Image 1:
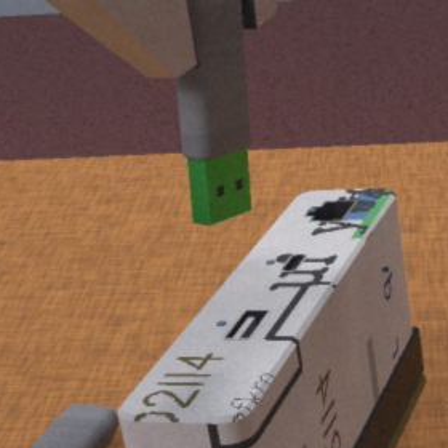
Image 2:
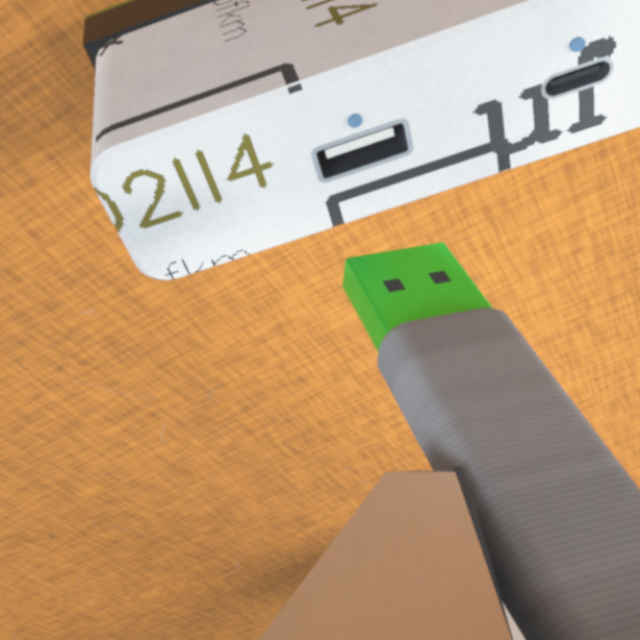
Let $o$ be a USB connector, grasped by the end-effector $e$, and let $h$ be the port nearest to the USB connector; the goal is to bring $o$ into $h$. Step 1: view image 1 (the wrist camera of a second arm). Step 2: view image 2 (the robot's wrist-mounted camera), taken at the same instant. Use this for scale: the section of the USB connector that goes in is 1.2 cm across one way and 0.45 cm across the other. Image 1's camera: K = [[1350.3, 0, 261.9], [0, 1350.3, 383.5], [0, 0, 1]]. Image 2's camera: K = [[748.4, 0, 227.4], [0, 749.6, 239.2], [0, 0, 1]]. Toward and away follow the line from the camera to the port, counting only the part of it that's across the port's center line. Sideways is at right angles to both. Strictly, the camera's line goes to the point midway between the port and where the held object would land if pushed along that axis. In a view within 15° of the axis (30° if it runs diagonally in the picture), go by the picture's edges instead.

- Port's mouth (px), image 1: (247, 324)
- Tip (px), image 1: (222, 217)
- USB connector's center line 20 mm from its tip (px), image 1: (213, 107)
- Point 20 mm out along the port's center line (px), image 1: (229, 226)
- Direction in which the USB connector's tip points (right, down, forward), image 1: [0.07, 0.93, 0.36]
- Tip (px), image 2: (392, 263)
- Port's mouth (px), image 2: (362, 151)
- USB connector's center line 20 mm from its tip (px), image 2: (478, 398)
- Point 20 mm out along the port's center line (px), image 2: (406, 240)
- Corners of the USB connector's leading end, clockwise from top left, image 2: (344, 256), (443, 240), (436, 270), (340, 286)
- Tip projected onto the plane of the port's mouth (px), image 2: (344, 157)
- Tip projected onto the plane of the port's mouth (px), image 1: (242, 330)
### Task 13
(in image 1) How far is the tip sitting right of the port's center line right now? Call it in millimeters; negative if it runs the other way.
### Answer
-1
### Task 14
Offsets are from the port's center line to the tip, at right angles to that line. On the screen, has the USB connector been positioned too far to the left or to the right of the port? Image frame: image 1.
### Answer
It has been positioned too far to the left.
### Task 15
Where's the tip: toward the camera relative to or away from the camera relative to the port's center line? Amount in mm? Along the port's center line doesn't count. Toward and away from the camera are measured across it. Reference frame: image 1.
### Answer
Toward, 2 mm
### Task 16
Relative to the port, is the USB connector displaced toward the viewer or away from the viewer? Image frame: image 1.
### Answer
Toward the viewer
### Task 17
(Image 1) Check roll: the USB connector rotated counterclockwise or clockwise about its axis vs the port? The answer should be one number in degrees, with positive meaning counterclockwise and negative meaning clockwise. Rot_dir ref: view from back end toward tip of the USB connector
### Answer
-18
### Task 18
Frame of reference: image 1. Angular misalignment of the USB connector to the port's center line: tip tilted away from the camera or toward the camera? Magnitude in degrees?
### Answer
Toward, 5°
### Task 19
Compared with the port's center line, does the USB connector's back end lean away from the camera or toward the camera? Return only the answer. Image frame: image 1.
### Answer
Away
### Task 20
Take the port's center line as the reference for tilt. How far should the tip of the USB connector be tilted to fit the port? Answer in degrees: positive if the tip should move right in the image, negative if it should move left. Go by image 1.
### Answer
+5°
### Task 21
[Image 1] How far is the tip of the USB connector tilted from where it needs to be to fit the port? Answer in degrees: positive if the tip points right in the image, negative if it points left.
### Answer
-5°
